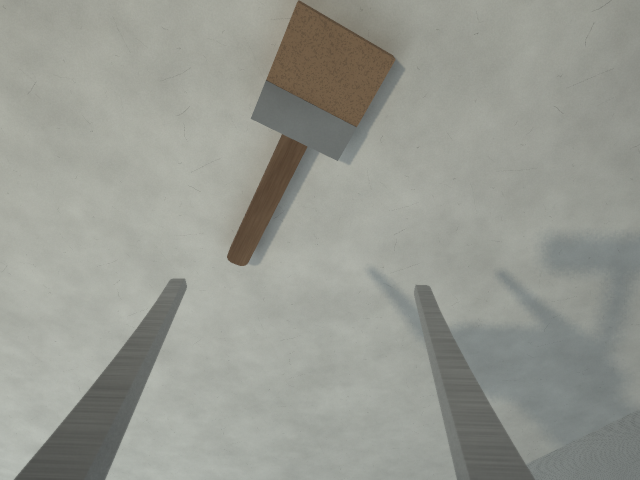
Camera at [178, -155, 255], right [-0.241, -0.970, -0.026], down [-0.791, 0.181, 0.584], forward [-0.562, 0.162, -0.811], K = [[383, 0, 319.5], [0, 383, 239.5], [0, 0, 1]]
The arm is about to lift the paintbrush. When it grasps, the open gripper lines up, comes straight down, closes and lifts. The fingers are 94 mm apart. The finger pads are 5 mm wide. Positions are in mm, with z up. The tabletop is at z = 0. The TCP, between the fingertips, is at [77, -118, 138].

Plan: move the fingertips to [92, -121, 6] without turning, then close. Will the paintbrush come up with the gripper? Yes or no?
Yes
